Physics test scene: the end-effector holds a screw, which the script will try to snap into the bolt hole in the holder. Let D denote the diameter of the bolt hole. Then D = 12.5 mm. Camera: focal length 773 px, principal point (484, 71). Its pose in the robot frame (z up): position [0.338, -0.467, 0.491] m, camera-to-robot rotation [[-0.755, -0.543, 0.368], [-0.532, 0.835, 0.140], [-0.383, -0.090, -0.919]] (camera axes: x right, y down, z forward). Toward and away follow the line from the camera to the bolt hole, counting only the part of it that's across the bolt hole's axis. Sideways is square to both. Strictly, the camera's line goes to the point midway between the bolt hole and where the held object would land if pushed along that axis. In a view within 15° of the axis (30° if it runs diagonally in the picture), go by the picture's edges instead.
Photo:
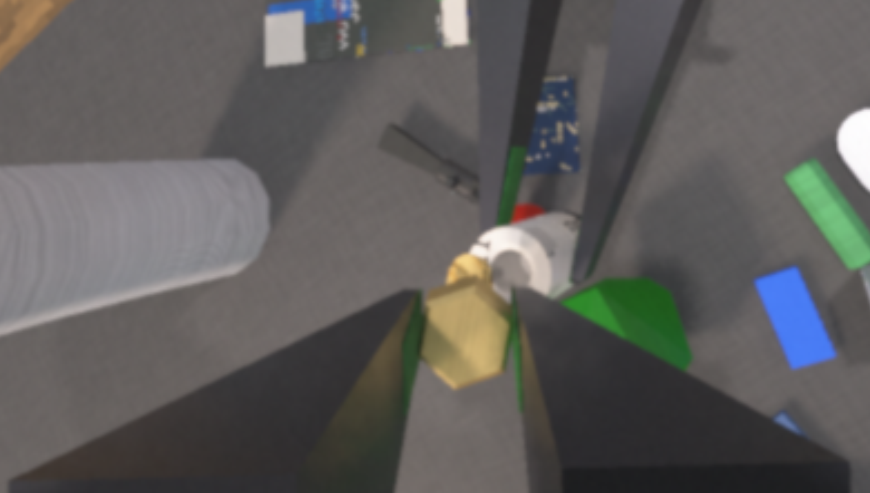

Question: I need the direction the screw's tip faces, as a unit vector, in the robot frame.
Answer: [0.35, 0.16, -0.92]

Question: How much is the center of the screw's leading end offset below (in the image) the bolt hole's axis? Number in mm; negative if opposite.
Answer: -4

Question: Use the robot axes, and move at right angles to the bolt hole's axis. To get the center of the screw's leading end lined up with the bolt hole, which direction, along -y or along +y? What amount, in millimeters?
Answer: 4 mm -y

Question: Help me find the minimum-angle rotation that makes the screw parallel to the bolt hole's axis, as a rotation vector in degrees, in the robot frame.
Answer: [-8, 19, 0]

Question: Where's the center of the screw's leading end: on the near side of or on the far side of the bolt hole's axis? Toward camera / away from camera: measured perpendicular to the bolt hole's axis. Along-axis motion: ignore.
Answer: Far side

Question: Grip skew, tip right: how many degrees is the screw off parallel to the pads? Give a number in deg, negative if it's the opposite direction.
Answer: 0

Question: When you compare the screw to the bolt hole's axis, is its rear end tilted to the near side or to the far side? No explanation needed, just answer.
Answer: Near side

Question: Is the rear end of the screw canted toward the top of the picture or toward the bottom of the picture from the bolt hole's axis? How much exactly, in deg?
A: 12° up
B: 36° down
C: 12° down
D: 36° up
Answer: C

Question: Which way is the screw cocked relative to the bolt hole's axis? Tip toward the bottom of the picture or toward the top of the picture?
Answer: Up

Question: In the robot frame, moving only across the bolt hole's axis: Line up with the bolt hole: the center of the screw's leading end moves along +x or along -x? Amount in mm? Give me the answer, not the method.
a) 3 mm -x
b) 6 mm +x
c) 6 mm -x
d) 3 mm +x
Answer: c

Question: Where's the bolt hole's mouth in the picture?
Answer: (508, 272)

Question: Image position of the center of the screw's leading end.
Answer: (470, 275)

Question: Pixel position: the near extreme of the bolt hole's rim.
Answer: (527, 264)

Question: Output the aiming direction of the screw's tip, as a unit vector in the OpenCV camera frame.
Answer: [0.00, 0.02, 1.00]

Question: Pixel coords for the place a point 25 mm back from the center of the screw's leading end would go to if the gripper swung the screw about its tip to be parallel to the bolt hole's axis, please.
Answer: (432, 291)
